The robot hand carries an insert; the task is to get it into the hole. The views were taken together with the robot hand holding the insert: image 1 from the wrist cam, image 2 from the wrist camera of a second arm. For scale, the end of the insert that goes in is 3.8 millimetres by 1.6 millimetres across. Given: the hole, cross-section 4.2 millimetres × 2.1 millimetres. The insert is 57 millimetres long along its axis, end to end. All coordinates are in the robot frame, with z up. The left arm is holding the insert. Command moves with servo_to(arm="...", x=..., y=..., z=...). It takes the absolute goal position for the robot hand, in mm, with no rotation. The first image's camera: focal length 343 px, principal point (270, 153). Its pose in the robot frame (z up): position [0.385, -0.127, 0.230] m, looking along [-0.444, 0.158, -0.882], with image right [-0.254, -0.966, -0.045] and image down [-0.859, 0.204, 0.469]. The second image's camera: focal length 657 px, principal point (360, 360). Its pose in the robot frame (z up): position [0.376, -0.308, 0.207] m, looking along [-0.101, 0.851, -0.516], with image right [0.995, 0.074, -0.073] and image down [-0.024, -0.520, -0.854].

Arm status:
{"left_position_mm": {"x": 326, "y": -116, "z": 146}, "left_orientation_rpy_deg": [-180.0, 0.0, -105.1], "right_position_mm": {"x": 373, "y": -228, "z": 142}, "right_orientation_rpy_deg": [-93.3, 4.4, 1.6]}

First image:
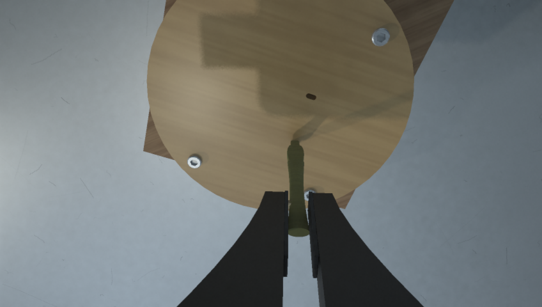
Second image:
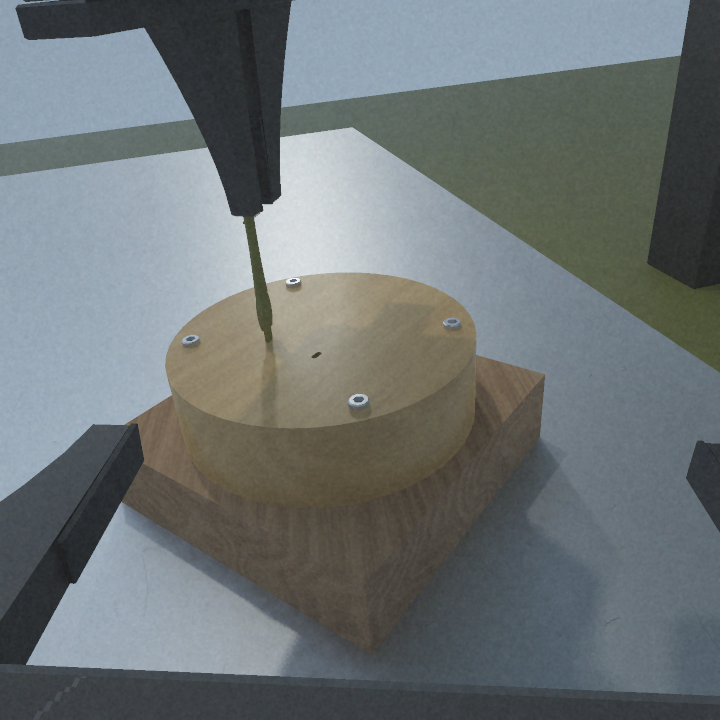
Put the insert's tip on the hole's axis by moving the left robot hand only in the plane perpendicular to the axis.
servo_to(arm="left", x=344, y=-127, z=146)
